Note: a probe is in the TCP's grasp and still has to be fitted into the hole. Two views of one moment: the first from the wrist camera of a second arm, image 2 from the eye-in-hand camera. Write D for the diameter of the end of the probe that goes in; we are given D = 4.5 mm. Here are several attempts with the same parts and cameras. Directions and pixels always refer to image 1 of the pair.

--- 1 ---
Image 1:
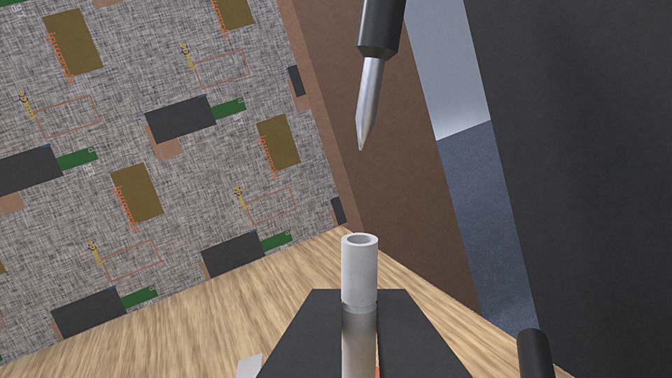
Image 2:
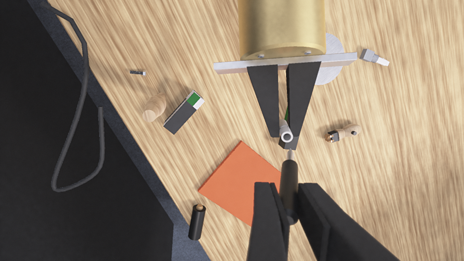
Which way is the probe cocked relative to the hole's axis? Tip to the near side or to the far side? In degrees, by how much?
Near side, 7 deg

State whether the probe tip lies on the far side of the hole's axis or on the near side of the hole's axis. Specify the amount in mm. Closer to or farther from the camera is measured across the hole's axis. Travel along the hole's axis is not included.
Far side, 1.6 mm

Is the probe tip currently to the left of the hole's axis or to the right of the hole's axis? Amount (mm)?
Right, 0.1 mm

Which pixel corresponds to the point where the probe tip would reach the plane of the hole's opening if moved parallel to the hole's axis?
(359,236)

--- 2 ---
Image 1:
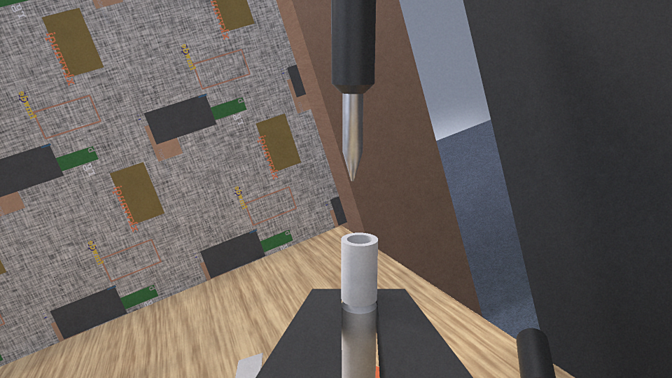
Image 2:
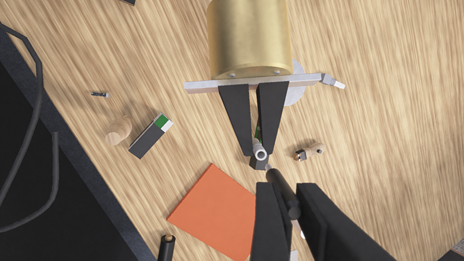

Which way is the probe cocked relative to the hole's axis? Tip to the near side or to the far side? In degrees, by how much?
Far side, 1 deg

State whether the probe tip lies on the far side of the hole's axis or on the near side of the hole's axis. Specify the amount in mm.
Far side, 2.8 mm

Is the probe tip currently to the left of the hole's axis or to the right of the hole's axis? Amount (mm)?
Left, 1.7 mm

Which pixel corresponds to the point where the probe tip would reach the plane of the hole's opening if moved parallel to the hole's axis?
(352,234)

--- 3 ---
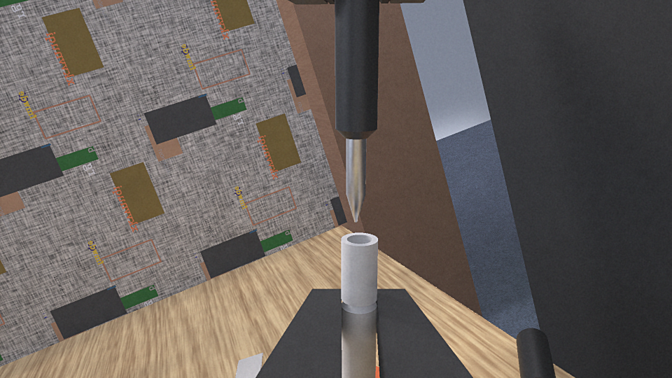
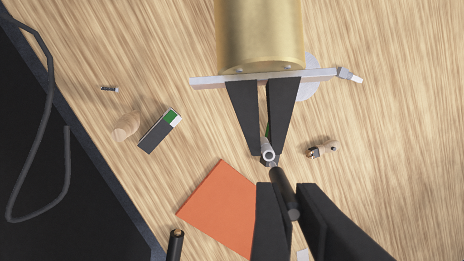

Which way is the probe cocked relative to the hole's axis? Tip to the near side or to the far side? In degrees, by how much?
0 deg

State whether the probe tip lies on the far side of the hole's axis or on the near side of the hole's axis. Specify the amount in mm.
Far side, 2.8 mm

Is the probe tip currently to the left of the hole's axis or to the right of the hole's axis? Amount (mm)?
Left, 0.9 mm

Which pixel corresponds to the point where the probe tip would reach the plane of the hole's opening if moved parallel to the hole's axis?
(355,234)

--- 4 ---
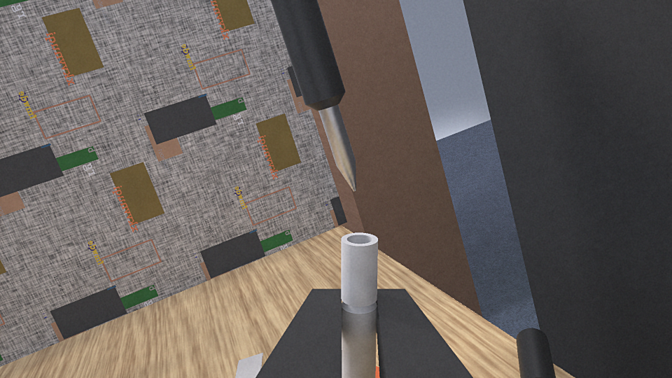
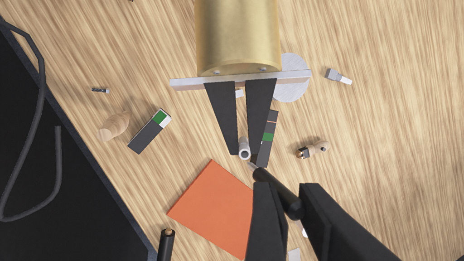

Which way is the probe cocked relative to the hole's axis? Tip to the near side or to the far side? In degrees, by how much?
Near side, 1 deg

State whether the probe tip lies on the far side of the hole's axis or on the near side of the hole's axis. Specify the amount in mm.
Far side, 2.1 mm

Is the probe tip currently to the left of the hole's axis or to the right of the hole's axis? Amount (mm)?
Left, 1.1 mm

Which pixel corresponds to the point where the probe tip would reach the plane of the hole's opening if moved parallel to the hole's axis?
(354,235)

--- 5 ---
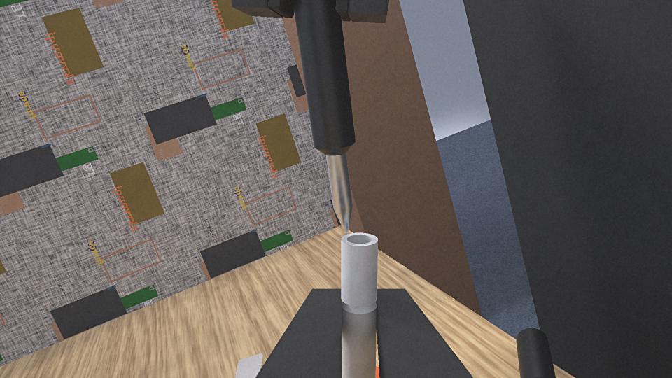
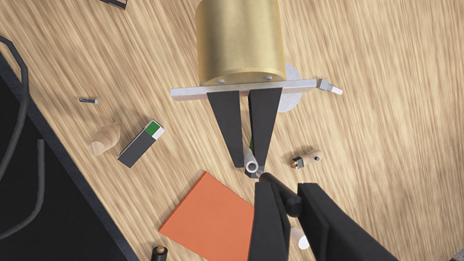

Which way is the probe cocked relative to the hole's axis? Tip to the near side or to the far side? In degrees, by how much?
Far side, 5 deg

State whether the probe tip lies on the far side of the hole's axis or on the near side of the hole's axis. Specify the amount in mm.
Far side, 2.9 mm

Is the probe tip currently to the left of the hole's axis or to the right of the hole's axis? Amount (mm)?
Left, 3.0 mm

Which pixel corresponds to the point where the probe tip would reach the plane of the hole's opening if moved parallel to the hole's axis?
(346,234)
